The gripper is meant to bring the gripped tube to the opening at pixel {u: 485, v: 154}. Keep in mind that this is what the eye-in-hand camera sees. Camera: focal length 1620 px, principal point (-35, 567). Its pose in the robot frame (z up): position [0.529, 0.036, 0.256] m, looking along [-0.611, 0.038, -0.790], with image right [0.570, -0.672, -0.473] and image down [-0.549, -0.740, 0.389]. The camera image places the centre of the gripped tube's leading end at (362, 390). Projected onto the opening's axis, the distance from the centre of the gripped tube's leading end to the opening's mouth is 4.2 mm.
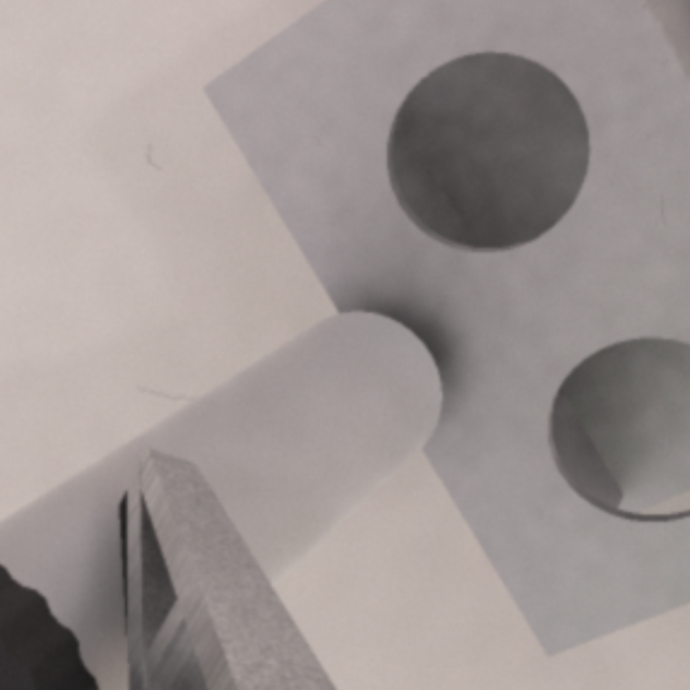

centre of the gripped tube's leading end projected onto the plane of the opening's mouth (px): (371, 380)
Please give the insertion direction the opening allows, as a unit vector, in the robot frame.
[0.00, 0.00, -1.00]
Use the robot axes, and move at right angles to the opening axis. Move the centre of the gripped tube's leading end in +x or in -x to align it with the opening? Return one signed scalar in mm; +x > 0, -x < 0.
30.3
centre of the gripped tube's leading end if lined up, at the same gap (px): (477, 161)
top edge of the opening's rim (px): (499, 52)
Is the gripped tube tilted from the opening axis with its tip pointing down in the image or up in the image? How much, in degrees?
2° down
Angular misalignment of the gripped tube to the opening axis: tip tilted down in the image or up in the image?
down
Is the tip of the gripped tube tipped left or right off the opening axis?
right
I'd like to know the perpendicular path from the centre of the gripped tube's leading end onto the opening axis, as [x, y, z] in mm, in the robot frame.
[30.3, 11.9, 0.0]
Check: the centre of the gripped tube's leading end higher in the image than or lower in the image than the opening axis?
lower
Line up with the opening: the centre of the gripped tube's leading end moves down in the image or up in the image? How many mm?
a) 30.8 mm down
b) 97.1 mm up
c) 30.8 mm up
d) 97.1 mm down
c
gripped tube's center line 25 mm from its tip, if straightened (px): (303, 454)
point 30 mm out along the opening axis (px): (423, 207)
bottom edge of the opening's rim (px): (471, 251)
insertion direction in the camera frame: [0.47, -0.39, 0.79]
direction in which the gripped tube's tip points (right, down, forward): [0.52, -0.34, 0.78]
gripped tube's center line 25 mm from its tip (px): (293, 443)
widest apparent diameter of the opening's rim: 206 px
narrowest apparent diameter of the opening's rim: 197 px
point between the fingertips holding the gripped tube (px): (95, 599)
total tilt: 4°
